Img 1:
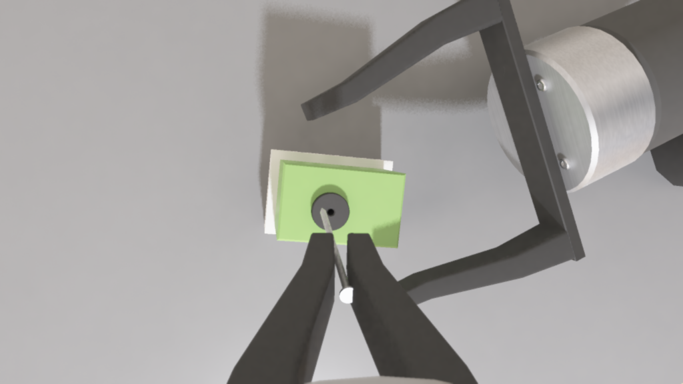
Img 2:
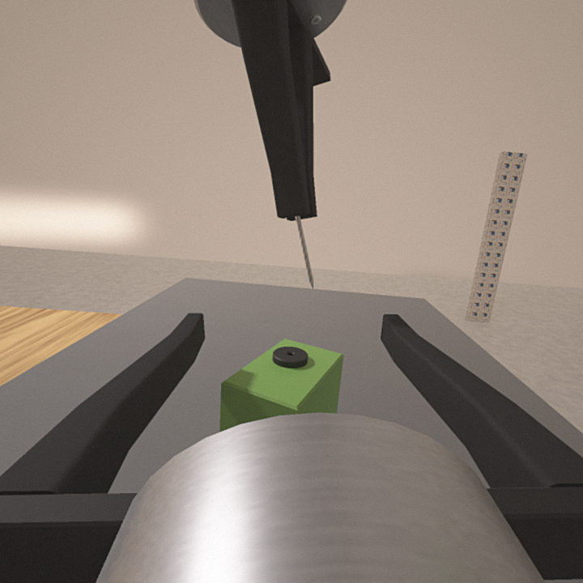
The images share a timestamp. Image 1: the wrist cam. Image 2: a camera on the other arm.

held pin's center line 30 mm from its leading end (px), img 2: [298, 222]
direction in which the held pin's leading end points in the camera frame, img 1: [-0.16, -0.39, 0.91]
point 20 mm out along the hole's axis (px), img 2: [293, 311]
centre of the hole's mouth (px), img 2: [290, 353]
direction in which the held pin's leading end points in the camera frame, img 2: [0.22, 0.97, 0.14]
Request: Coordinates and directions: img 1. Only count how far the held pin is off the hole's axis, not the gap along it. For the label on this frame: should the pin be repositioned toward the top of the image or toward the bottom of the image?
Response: Bottom
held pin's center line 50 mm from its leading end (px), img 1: [346, 287]
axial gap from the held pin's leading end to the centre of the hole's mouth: 29.9 mm
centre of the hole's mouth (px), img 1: [330, 212]
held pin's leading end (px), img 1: [321, 208]
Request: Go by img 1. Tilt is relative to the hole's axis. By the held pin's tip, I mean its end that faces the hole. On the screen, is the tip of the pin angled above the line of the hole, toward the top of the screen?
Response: Yes
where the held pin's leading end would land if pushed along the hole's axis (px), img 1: [313, 199]
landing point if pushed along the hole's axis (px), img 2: [307, 350]
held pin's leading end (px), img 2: [313, 288]
